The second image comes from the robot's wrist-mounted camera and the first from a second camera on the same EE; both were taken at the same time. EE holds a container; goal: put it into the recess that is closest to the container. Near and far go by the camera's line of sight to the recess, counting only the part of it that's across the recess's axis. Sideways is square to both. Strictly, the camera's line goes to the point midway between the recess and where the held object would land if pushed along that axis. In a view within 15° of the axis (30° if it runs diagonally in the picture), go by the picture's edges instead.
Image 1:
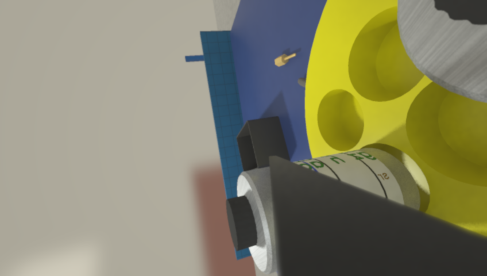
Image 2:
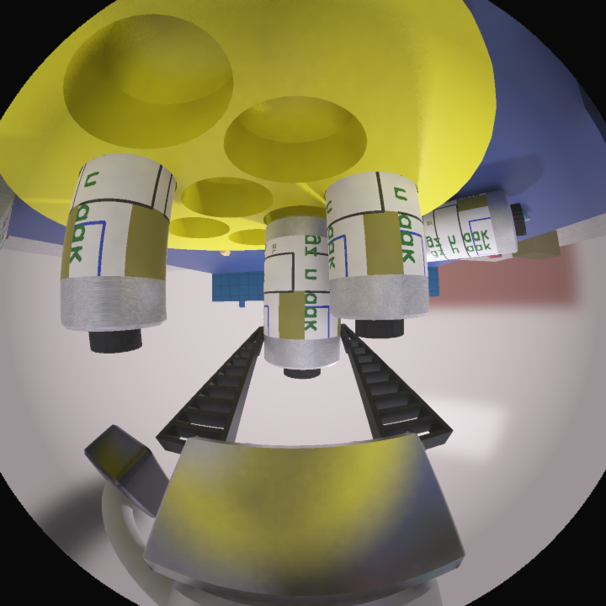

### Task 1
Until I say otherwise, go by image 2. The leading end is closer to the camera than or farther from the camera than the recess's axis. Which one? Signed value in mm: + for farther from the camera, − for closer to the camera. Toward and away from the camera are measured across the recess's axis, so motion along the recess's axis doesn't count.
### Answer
-0.7
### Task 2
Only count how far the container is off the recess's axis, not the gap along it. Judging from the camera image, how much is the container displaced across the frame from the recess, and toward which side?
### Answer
1.6 mm toward the right
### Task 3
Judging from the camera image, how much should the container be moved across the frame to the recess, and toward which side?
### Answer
1.6 mm toward the left
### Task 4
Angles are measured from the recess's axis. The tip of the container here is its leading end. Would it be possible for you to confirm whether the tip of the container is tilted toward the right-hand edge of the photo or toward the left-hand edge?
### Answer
It is tilted toward the right-hand edge.
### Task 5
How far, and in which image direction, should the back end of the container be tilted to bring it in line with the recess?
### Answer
2° to the right
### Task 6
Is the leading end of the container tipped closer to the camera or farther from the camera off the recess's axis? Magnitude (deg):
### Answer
1° farther
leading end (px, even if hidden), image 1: [376, 185]
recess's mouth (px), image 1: [382, 181]
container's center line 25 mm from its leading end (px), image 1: [352, 191]
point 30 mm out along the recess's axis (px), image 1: [353, 189]
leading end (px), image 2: [302, 228]
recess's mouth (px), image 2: [300, 220]
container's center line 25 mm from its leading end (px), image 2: [302, 256]
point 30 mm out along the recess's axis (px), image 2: [301, 254]
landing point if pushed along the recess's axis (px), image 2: [302, 220]
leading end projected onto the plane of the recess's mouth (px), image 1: [383, 183]
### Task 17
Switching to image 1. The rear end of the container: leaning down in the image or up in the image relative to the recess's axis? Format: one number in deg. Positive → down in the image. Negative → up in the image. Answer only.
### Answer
-1
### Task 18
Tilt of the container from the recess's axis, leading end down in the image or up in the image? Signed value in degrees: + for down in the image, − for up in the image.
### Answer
1
